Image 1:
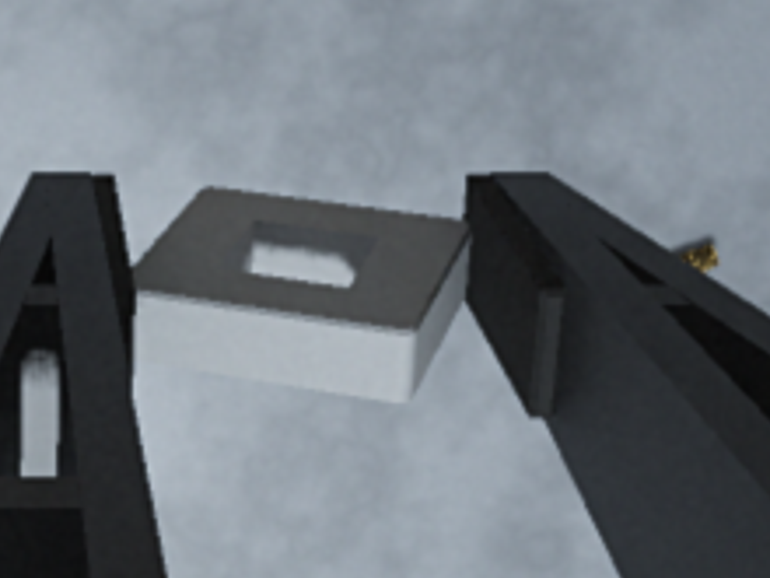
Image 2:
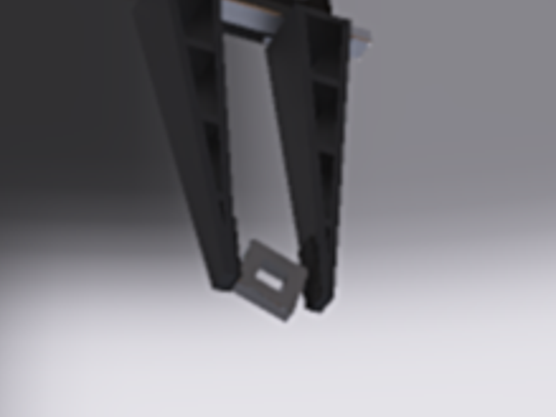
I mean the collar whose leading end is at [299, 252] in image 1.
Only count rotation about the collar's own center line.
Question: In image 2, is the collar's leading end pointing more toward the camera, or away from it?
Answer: Toward
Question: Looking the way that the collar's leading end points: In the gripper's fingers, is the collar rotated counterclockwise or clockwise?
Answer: Counterclockwise
